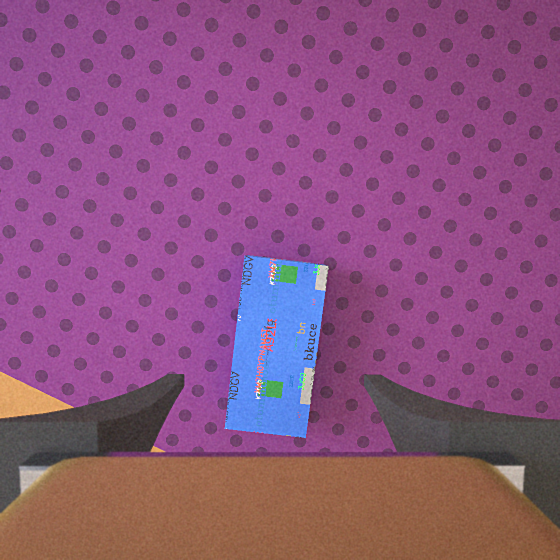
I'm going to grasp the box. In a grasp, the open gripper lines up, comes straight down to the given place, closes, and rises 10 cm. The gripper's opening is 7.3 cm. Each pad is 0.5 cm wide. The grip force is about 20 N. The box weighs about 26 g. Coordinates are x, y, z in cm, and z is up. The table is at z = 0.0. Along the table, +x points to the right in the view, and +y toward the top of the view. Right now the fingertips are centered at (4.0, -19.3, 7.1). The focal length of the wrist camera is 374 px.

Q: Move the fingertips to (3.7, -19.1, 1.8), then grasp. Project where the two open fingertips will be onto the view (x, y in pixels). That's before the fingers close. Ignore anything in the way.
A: (203, 343) and (336, 344)

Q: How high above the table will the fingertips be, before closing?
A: 1.8 cm

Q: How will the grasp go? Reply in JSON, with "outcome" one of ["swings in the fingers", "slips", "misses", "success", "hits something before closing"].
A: {"outcome": "success"}
